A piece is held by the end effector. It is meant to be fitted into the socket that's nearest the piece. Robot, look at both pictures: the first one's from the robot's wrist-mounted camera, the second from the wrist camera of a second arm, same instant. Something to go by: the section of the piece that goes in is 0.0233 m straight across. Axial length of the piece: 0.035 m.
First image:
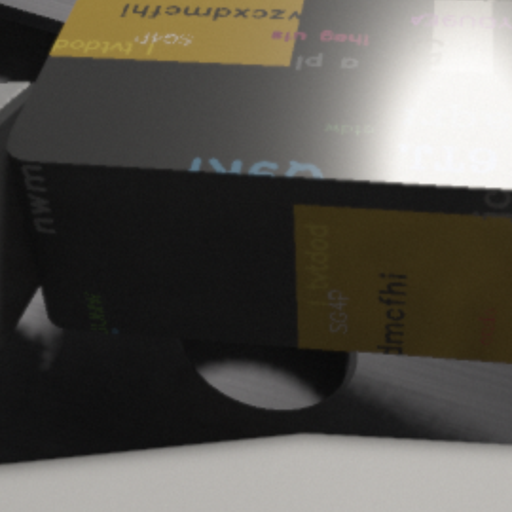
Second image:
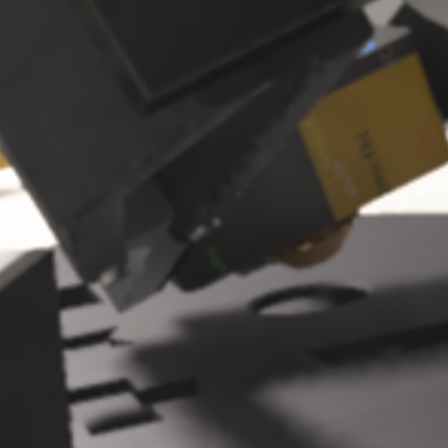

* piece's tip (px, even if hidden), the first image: (302, 298)
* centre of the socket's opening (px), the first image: (267, 335)
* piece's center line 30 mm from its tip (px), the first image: (297, 114)
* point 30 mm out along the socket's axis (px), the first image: (326, 166)
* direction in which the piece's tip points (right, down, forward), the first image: [0.04, 0.75, 0.66]
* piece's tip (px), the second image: (316, 256)
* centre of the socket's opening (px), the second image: (309, 297)
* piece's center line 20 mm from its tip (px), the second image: (277, 163)
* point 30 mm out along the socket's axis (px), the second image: (287, 144)
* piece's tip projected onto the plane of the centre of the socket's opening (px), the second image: (321, 293)
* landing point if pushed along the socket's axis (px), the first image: (288, 336)
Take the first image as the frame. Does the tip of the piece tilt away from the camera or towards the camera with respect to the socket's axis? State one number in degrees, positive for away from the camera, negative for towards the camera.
5
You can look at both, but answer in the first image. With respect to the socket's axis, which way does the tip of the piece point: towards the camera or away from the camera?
away
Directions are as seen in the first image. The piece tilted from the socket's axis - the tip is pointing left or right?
right
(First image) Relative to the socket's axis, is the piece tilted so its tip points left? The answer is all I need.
no
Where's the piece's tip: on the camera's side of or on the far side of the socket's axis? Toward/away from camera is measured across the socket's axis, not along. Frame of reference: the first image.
far side
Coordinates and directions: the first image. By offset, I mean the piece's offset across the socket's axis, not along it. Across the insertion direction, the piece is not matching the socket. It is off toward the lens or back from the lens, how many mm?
Back from the lens, 1 mm.
